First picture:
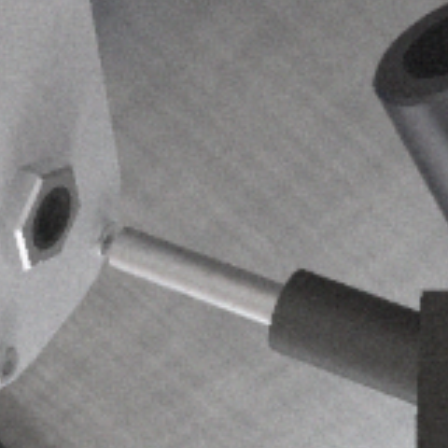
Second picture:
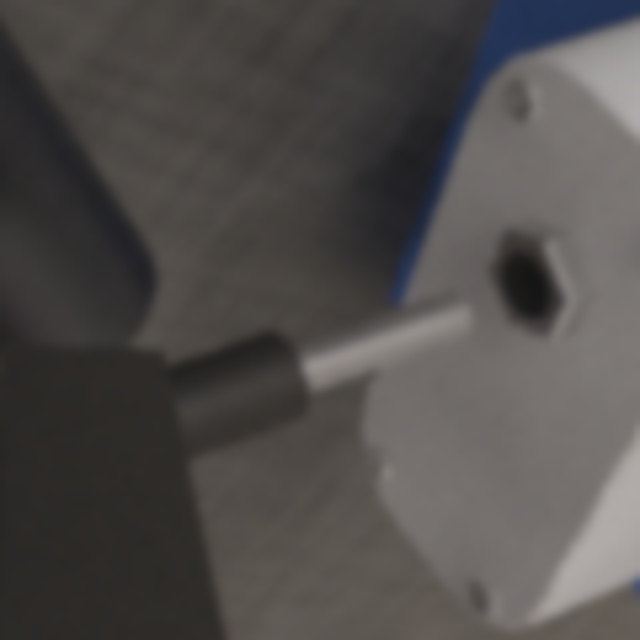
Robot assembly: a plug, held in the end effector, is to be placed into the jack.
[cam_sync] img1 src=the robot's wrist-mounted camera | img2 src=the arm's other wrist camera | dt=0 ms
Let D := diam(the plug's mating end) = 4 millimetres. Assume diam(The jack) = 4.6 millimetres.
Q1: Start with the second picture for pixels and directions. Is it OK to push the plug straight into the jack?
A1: Yes. It's lined up and straight, so push it straight in.
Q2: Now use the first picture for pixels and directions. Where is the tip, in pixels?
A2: (115, 244)
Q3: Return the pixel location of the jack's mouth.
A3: (51, 218)
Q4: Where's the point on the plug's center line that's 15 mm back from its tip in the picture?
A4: (259, 298)
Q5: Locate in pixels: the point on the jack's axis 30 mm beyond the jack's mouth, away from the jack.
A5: (338, 327)
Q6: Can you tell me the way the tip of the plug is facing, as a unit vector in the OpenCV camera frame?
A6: [-0.90, -0.33, 0.27]
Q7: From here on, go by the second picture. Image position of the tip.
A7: (461, 312)
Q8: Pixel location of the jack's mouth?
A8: (526, 285)
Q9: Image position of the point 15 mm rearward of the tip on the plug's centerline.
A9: (313, 365)
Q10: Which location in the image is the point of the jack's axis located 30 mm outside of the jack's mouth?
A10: (230, 394)
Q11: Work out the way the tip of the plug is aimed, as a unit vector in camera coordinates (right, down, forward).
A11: [0.90, -0.30, 0.31]
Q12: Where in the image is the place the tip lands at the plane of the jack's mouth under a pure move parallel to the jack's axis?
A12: (528, 287)
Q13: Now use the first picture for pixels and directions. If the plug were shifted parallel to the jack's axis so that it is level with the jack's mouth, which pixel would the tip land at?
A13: (50, 220)
